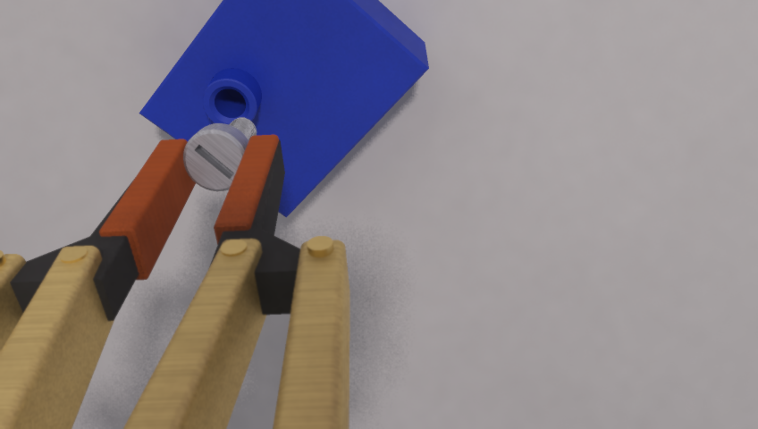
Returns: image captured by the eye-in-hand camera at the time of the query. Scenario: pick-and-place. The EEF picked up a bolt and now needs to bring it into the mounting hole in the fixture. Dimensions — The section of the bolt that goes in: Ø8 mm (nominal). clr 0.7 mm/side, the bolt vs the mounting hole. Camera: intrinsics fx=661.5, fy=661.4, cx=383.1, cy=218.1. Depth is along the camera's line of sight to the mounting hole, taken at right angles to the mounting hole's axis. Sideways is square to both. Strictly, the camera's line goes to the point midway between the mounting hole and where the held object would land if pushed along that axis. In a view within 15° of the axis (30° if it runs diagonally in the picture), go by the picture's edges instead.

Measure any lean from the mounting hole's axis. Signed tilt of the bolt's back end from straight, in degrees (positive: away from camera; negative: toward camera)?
-9.0°
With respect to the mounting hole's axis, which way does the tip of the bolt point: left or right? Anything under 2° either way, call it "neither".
Right
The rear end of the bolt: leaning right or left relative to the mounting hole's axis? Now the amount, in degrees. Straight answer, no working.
Left, 6.3°
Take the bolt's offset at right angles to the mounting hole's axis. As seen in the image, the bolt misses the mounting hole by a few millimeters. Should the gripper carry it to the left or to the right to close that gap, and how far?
To the left, 6.6 mm
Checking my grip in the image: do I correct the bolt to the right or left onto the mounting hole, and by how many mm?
Left, 6.6 mm
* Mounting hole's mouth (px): (229, 105)
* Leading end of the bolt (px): (243, 131)
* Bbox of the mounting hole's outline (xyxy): [213, 90, 245, 119]
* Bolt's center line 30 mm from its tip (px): (214, 161)
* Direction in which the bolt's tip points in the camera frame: [0.02, -0.36, 0.93]
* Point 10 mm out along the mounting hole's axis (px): (222, 118)
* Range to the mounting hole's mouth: 20.4 cm
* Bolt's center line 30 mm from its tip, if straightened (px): (220, 183)
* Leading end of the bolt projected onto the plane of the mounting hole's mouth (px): (252, 109)
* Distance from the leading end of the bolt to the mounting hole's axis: 6.9 mm
